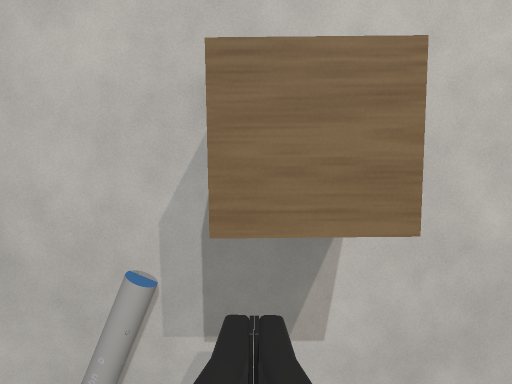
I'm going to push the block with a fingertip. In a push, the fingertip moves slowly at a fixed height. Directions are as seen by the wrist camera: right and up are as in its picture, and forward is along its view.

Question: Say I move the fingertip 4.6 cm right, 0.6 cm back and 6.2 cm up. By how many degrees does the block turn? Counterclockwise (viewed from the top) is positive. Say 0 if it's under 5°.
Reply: 30

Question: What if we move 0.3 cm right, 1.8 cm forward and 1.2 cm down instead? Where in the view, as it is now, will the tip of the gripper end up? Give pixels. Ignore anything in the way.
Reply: (260, 347)

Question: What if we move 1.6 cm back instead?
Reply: (253, 359)

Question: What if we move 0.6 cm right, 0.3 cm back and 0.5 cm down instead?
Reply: (270, 357)

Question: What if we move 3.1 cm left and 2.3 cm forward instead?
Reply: (187, 317)

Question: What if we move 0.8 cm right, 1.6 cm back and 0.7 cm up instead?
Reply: (278, 340)
